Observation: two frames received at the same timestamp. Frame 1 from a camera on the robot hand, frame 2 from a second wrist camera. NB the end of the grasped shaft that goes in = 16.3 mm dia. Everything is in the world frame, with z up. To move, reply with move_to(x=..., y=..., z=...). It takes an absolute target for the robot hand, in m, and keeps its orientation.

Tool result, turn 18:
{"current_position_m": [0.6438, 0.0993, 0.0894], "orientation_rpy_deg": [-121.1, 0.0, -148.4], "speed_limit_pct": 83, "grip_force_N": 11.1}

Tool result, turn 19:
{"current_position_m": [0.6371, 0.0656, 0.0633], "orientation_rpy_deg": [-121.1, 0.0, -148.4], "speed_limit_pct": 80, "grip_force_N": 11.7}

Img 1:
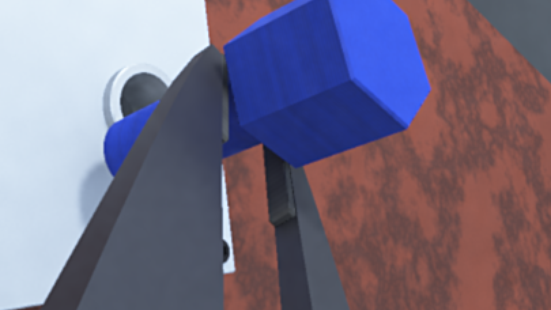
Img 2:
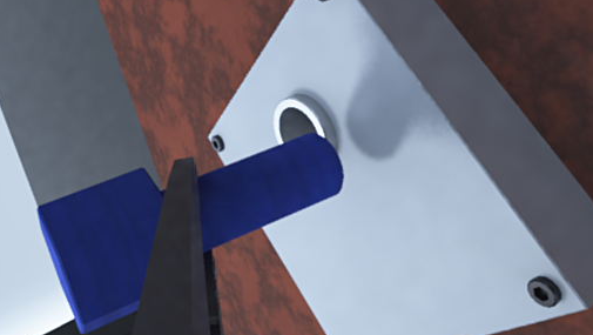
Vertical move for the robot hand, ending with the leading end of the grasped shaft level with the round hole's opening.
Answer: move_to(x=0.6371, y=0.0656, z=0.0562)
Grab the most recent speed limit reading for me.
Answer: 80%
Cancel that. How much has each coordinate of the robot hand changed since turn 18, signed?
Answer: [-0.0067, -0.0337, -0.0261]
